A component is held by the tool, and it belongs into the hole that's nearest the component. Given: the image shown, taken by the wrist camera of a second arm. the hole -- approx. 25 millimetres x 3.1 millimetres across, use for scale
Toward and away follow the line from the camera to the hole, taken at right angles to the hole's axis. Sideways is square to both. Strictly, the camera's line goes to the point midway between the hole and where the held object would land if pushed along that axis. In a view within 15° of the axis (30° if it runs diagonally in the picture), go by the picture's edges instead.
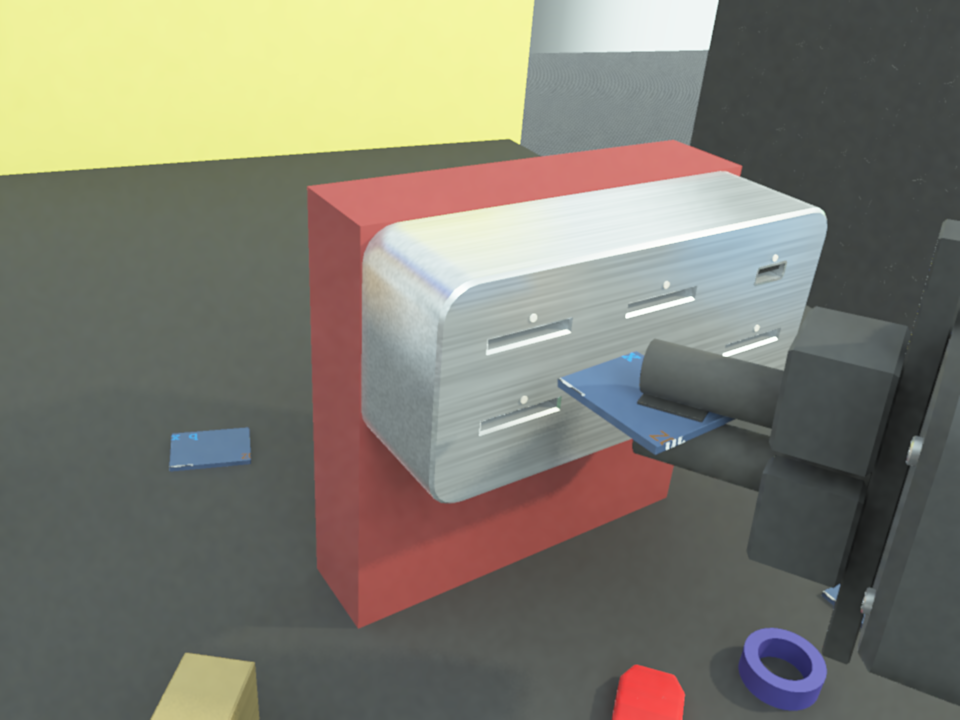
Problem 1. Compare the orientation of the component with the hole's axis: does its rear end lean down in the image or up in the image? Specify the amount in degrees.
2 degrees up
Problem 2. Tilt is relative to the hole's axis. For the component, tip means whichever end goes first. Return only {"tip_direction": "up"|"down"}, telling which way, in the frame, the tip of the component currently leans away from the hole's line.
{"tip_direction": "down"}
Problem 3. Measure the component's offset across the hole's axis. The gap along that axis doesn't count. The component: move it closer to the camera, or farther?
Closer
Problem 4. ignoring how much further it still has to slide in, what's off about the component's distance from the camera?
it's too far
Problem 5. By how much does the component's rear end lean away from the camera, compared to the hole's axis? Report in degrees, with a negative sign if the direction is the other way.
-1
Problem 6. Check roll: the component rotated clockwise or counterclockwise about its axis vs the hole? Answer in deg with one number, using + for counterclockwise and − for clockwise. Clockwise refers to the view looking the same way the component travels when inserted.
3
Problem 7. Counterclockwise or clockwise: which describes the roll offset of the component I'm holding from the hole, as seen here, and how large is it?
Counterclockwise, 3°.
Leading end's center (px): (597, 368)
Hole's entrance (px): (530, 335)
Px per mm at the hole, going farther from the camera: 2.7
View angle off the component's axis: 51 degrees
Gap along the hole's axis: 21 mm
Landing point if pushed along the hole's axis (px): (543, 330)
